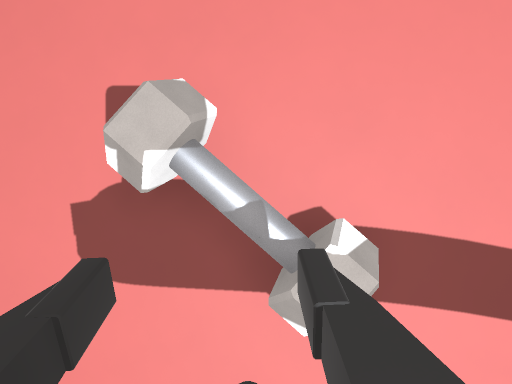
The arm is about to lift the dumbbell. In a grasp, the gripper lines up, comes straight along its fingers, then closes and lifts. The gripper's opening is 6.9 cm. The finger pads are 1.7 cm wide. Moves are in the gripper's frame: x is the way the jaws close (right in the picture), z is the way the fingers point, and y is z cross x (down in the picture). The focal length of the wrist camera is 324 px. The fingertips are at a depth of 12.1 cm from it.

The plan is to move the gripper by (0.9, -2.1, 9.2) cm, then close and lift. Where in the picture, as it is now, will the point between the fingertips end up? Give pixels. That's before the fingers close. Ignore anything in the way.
(236, 165)

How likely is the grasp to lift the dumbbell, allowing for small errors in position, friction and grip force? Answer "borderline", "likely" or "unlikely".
unlikely
